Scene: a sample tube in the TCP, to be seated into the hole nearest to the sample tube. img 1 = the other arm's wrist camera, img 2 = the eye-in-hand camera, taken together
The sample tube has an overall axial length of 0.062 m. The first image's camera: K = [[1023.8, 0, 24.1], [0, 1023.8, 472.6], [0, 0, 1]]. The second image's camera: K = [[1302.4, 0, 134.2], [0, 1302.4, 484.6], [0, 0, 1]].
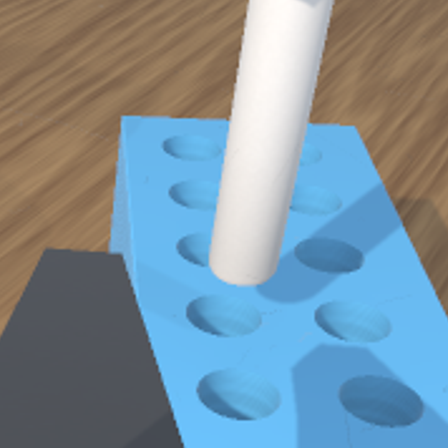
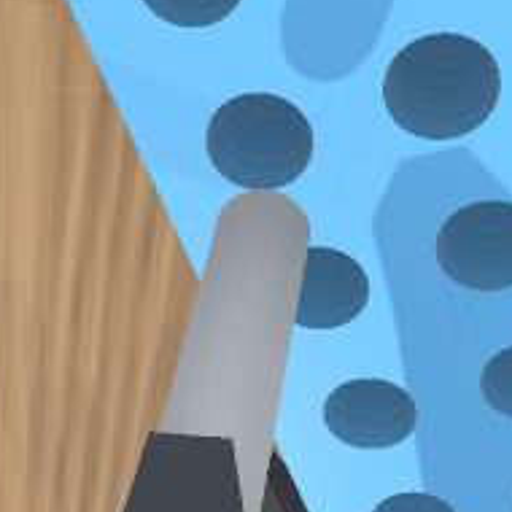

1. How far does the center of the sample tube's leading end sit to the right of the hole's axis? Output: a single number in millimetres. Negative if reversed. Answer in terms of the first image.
1.4

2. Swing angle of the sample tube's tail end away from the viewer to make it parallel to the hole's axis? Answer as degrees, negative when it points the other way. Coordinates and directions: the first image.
2

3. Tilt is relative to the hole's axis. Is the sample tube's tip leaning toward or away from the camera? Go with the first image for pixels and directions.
It's leaning away from the camera.

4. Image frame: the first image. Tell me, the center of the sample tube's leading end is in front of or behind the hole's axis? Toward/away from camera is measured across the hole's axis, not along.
In front

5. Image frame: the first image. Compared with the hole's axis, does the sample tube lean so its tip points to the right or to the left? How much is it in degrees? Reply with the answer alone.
Right, 1°
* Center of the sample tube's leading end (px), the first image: (241, 268)
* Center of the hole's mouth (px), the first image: (223, 315)
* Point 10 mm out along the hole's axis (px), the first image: (233, 261)
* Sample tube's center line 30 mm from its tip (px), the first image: (277, 75)
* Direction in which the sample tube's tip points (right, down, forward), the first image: [-0.01, 0.72, 0.69]
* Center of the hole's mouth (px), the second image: (259, 142)
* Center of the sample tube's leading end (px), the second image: (264, 225)
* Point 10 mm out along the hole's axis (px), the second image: (247, 188)
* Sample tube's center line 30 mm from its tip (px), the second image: (223, 406)
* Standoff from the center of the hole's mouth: 11.2 mm
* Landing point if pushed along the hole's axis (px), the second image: (276, 173)
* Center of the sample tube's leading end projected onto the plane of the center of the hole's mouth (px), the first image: (229, 330)

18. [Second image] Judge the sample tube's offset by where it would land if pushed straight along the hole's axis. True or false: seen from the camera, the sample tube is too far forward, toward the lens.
False

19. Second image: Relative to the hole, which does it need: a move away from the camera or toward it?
toward
